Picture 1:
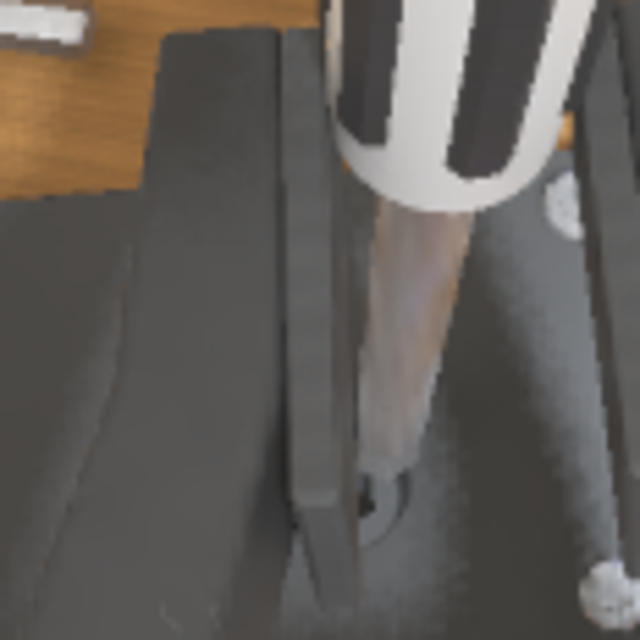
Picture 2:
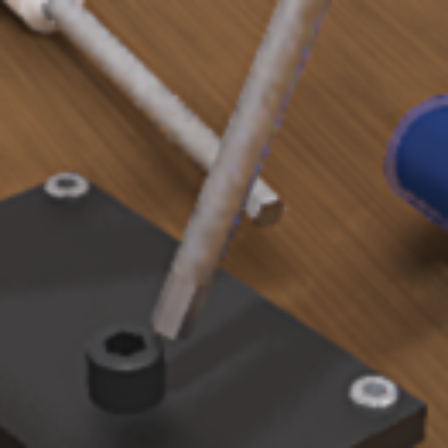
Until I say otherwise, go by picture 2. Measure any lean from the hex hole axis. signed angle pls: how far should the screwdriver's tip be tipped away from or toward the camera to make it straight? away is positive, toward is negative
+3°

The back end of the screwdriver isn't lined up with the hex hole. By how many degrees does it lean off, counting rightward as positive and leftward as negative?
+21°

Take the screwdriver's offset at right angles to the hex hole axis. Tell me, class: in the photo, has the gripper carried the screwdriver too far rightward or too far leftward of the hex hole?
It has carried it too far rightward.

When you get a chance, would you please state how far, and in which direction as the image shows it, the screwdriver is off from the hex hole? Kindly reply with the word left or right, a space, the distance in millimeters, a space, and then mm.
right 6.3 mm

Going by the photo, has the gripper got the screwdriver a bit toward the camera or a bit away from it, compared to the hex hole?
A bit toward the camera, 1.2 mm.

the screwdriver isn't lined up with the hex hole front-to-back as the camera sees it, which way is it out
forward, toward the camera

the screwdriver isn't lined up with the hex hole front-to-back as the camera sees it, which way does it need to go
back, away from the camera
